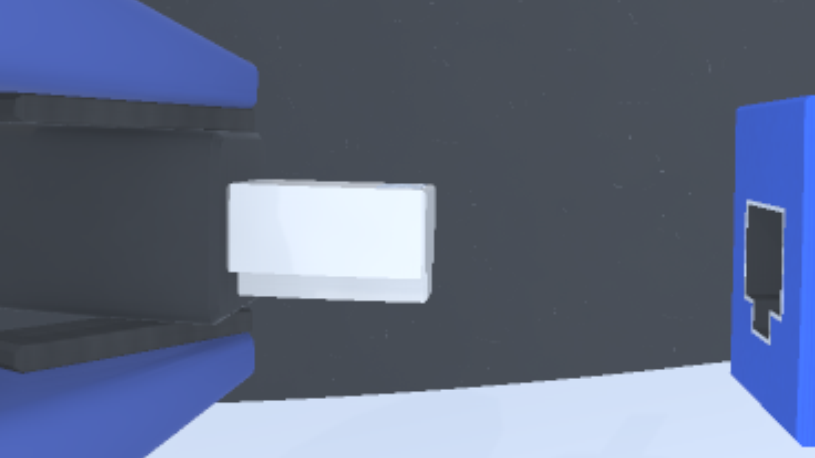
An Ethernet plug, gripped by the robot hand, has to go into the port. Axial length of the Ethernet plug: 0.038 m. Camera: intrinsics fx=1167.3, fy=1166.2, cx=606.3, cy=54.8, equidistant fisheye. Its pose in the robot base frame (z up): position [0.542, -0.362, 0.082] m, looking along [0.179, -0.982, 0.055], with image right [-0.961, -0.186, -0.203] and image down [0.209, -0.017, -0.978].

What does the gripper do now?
Shift the Ethernet plug 2 mm down in the image and 8 mm towards the camera. Then slide it straight in.
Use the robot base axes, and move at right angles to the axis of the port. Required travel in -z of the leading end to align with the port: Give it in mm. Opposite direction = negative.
1
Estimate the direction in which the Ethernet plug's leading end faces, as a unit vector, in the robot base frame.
[-0.94, -0.27, -0.22]
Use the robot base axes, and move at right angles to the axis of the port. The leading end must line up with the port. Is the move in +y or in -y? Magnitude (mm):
+y, 8 mm
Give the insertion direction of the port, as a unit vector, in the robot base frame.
[-0.94, -0.27, -0.22]
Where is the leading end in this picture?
[430, 229]
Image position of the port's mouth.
[763, 256]
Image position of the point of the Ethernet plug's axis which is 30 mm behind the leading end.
[69, 213]
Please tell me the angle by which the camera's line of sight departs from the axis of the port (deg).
77 deg
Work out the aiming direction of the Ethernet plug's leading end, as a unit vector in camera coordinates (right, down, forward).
[1.00, 0.03, 0.08]
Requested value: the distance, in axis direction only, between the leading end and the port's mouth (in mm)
25 mm
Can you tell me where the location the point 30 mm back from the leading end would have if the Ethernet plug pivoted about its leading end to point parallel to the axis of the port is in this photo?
[69, 213]
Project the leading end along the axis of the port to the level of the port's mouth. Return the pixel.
[741, 233]
